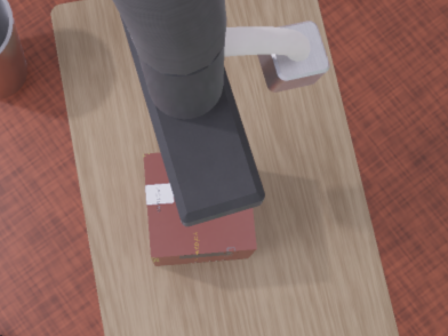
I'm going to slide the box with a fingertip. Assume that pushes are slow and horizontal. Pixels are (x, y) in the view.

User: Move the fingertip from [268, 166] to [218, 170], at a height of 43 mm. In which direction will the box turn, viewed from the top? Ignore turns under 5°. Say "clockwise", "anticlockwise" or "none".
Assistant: anticlockwise
